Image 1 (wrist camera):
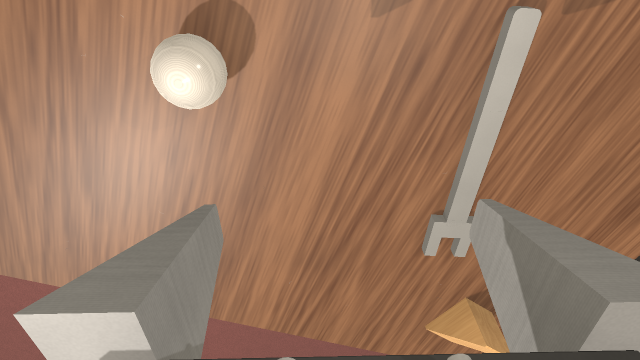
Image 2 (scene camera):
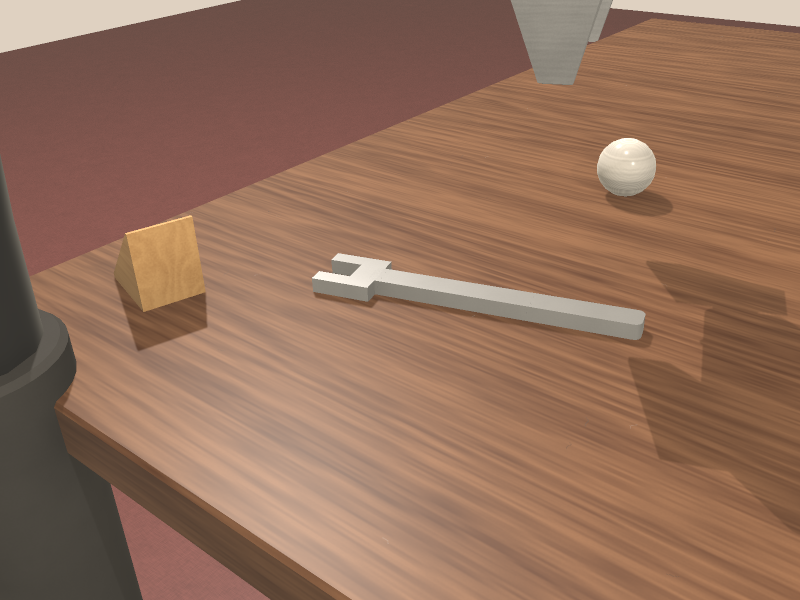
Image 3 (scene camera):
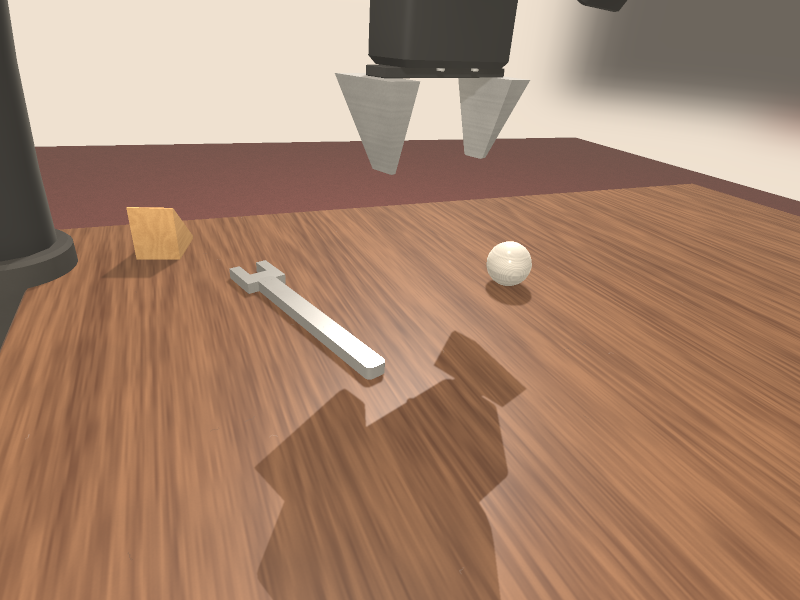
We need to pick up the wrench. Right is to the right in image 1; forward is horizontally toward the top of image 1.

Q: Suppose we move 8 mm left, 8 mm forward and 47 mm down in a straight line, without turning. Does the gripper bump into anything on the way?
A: No
